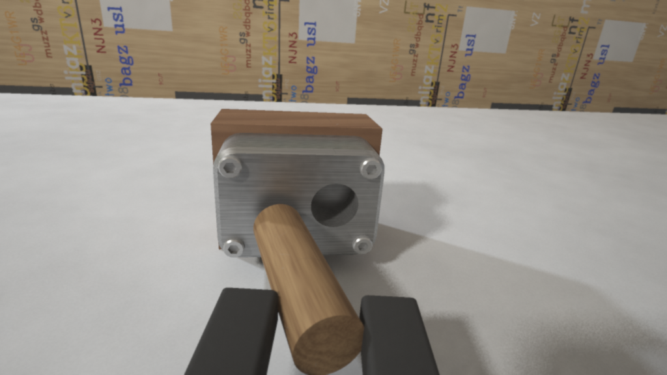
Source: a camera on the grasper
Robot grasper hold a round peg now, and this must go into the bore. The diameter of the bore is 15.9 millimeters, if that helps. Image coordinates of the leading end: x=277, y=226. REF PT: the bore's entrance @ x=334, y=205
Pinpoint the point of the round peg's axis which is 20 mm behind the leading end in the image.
x=293, y=261

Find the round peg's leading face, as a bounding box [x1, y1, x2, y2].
[253, 204, 301, 247]

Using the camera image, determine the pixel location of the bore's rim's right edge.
x=358, y=201

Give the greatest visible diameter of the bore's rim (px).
48 px

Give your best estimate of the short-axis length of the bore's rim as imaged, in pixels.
43 px

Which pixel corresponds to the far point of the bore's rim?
x=337, y=226

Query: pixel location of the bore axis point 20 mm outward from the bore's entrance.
x=345, y=236

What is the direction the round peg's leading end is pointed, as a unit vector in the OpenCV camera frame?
[-0.34, -0.39, 0.86]

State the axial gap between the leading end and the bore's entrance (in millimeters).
4.5 mm

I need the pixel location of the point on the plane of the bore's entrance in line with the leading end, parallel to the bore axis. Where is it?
x=277, y=219

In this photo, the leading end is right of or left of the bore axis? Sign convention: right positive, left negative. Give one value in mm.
-19.1

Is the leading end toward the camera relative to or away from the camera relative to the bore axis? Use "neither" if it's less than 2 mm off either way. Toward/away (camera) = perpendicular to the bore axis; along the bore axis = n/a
neither

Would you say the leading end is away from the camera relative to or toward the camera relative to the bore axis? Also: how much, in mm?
away, 1.5 mm

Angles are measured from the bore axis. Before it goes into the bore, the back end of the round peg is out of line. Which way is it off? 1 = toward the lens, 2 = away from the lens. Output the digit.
2

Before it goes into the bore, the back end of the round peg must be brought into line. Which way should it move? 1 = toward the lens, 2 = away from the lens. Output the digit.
1
